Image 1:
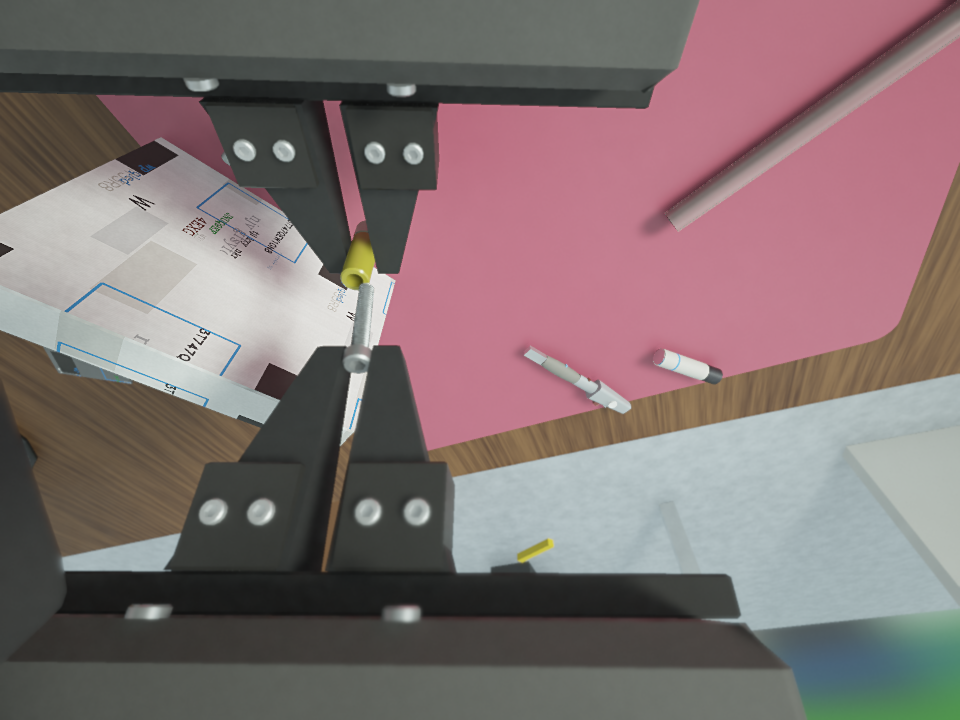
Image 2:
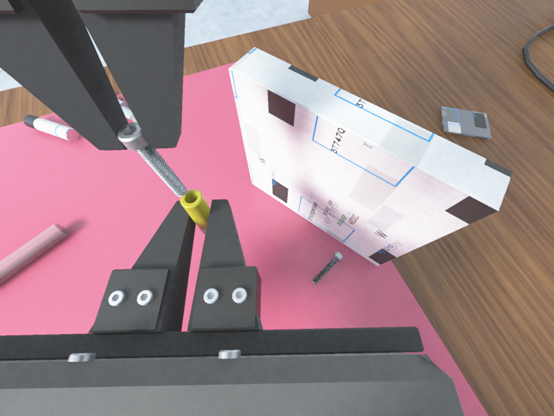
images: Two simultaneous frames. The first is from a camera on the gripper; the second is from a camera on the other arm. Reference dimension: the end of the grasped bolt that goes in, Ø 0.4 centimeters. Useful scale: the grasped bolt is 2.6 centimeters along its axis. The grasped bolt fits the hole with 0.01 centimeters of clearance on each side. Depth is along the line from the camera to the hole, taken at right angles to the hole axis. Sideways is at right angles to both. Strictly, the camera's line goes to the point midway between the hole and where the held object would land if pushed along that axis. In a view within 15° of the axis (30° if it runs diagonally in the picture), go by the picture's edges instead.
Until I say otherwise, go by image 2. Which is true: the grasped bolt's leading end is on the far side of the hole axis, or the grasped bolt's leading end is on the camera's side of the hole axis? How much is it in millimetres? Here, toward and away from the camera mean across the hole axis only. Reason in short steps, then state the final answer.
Image 2: leading end at (181, 191), hole at (191, 197)
Image 1: leading end at (366, 288), hole at (354, 280)
Let g be the gap along the axis, d the offset away from image 2's camera, and s the offset to the right in image 2
s ≈ -1.4 mm
In image 2 it looks 3.1 mm out along the axis: 0.61 g + 0.79 d + 0.01 s = 3.1
In image 1 it looks 3.3 mm across the axis (right is positive): 0.86 d - 0.51 s = 3.3
Solving: g = 1.2 mm, d = 3.0 mm
Final answer: far side, 3.0 mm
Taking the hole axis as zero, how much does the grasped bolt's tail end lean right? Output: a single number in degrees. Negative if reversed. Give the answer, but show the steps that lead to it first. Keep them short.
Leading end at (181, 191)
20 mm back along its center line: (146, 149)
If it were straight, that would be at (152, 148)
The difference has a component of 5.7 px left
At about 4.16 px/mm, that's 5.7 / 4.16 = 1.4 mm
Its tail end leans asin(1.4 / 20) = 4° that way, so its leading end points right
Final answer: -4
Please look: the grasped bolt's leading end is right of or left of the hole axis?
left
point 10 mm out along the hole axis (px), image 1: (347, 306)
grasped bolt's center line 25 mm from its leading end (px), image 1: (357, 360)
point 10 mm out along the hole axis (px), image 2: (179, 179)
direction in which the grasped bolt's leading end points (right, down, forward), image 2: [0.10, 0.49, 0.87]
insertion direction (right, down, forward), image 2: [0.02, 0.50, 0.87]
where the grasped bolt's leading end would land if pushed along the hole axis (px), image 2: (183, 193)
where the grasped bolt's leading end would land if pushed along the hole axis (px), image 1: (367, 285)
